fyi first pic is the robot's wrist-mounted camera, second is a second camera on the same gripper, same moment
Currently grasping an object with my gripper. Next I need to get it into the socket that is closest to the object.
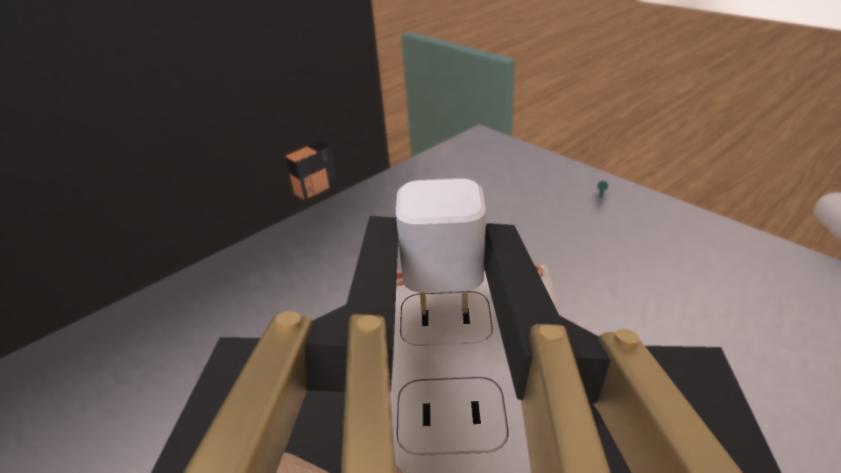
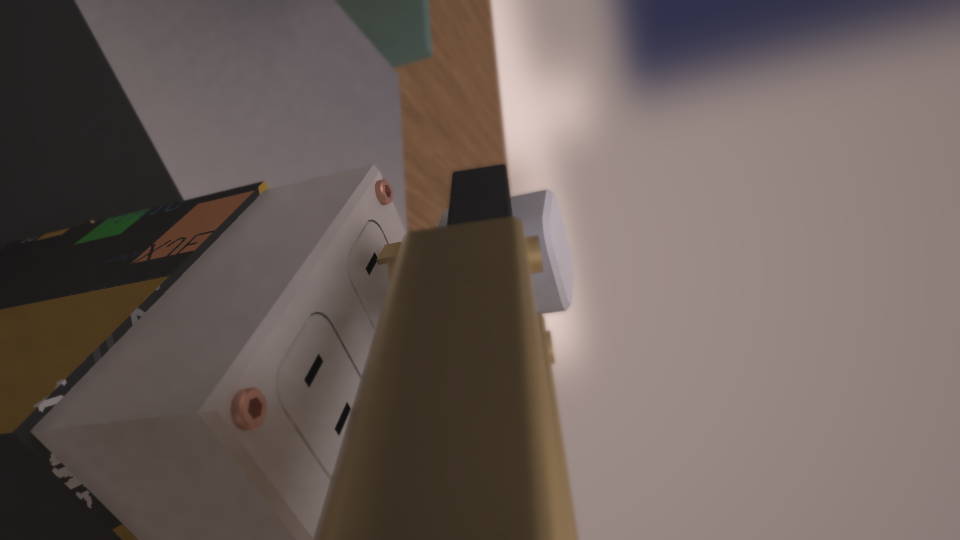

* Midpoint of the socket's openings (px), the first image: [445, 317]
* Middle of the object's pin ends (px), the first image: [444, 307]
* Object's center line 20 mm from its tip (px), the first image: [442, 258]
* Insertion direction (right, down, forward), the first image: [0.06, 0.80, 0.60]
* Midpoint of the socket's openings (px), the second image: [382, 285]
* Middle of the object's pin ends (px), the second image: [390, 277]
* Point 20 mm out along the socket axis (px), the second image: [463, 272]
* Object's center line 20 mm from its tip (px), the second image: [470, 263]
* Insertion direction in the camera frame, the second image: [-0.94, 0.16, 0.30]
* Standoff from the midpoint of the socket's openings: 1 mm
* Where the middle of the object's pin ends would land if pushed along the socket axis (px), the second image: [385, 278]
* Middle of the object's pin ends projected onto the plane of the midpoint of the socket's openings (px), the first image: [444, 310]
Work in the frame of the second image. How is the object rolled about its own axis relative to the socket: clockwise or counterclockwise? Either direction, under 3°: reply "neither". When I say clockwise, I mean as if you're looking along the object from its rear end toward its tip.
neither
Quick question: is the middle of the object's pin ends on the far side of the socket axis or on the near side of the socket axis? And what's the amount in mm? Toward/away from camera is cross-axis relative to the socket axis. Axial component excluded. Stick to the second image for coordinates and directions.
2 mm to the far side
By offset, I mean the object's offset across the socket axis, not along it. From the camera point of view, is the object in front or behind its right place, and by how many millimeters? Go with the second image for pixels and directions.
Behind, 2 mm
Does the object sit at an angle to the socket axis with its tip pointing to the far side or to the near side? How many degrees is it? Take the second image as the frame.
0°
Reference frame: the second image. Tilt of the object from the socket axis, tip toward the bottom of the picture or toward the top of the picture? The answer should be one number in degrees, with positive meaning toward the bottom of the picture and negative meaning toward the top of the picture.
0
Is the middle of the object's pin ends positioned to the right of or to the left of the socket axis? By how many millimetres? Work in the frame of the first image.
0 mm
